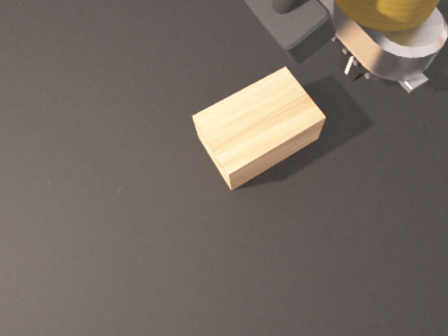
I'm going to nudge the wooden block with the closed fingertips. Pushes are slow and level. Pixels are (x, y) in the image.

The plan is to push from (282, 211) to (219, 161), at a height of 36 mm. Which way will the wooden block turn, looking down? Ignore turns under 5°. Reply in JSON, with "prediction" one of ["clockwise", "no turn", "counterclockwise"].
{"prediction": "clockwise"}
